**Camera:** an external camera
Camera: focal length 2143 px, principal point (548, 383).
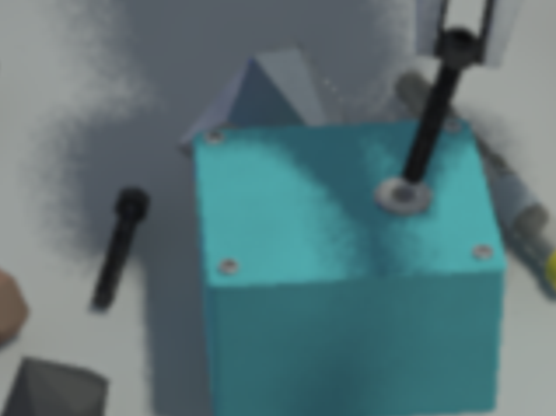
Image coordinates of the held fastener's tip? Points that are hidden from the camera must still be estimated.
(411, 177)
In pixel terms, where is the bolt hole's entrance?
(403, 194)
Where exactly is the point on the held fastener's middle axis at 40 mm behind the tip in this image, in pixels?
(456, 54)
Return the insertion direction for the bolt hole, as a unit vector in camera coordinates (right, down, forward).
[-0.07, 0.74, 0.67]
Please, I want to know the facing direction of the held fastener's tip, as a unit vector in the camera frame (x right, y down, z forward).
[-0.30, 0.64, 0.70]
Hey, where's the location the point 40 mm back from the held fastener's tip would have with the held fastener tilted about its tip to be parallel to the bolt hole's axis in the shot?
(416, 38)
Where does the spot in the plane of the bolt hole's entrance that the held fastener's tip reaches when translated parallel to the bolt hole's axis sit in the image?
(410, 212)
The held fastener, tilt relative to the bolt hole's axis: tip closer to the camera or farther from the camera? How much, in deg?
farther, 6 degrees
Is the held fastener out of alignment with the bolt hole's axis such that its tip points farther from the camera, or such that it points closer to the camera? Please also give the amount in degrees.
farther, 6 degrees
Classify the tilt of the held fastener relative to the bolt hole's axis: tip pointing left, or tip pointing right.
left
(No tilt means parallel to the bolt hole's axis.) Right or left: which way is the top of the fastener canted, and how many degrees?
Right, 14 degrees
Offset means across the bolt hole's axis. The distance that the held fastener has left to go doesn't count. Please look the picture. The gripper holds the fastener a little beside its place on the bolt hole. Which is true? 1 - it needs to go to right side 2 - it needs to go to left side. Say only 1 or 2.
2
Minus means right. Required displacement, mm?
2 mm
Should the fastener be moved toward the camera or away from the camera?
away from the camera
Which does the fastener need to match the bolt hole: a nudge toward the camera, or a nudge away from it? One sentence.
It needs a nudge away from the camera.
